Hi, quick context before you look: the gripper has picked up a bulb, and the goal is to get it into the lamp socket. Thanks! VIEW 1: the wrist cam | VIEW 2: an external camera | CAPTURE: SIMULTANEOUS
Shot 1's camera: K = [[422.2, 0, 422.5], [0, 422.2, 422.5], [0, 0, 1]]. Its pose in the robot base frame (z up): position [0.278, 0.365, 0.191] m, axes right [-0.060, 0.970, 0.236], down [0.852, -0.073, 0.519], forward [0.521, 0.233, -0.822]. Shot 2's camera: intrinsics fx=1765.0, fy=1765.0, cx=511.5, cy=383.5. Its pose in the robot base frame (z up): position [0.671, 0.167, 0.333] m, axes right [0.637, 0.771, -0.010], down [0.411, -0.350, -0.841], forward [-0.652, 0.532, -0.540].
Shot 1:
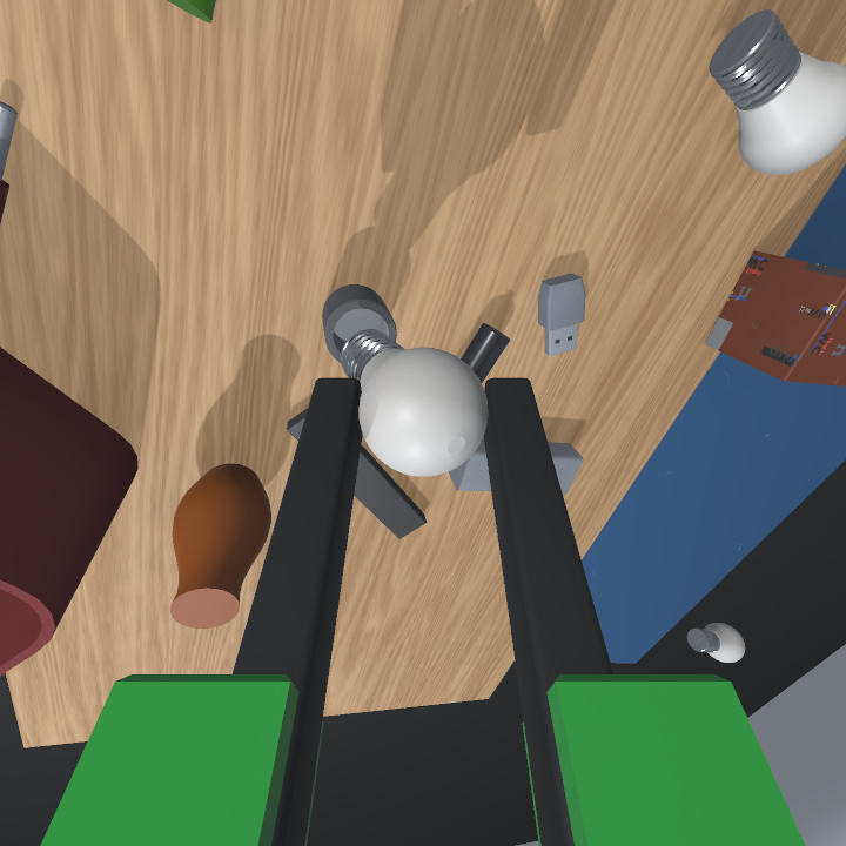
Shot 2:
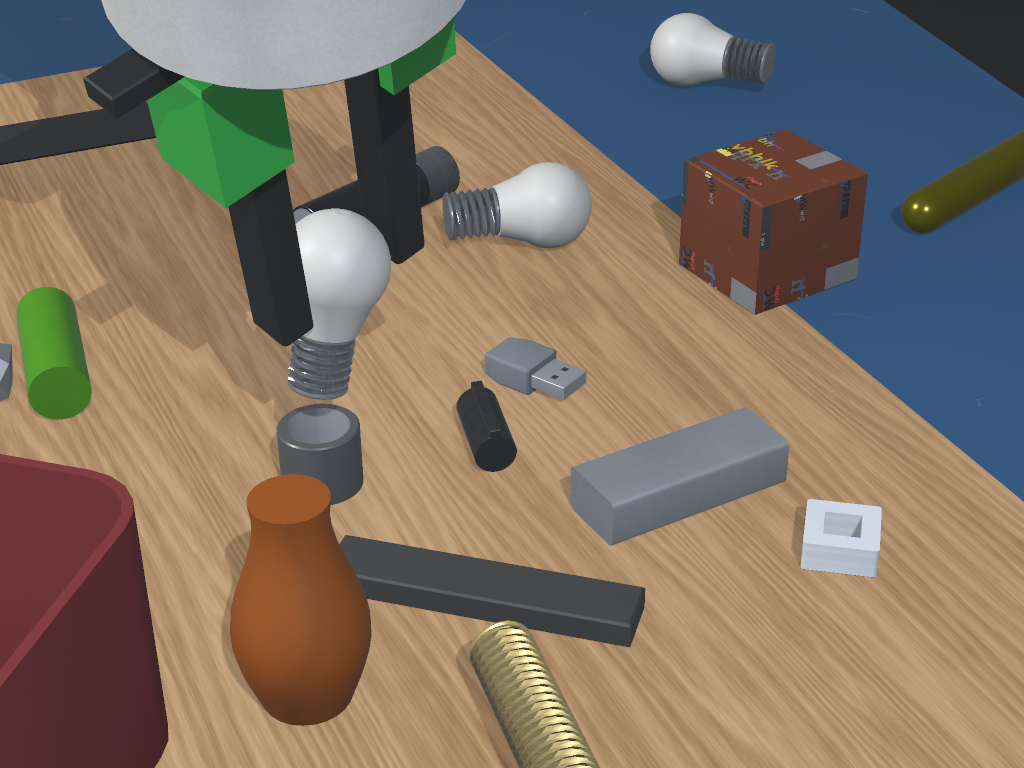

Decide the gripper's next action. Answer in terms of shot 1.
Swing the bulb's back end 13° left and 4° to the near side, pivoting on its leading end. Move the bulb 1.2 mm to the near side. Then slide it straight in.
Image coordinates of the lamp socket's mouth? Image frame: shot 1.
(361, 336)
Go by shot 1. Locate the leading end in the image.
(367, 355)
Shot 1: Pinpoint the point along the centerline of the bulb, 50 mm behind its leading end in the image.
(456, 445)
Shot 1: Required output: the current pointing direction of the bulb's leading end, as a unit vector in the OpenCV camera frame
[-0.46, -0.48, 0.74]
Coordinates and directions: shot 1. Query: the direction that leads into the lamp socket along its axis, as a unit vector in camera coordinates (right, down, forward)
[-0.24, -0.52, 0.82]
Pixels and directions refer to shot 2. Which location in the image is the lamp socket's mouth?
(318, 425)
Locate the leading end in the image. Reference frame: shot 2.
(317, 387)
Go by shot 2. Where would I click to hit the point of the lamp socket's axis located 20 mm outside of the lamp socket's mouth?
(312, 363)
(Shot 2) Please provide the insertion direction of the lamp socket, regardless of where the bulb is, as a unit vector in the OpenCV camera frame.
[0.01, 0.84, 0.54]
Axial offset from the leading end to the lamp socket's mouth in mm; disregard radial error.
13.1 mm
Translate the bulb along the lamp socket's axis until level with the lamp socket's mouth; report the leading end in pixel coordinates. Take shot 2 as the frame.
(320, 427)
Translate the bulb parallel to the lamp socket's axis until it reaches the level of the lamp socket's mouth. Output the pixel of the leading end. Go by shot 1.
(362, 339)
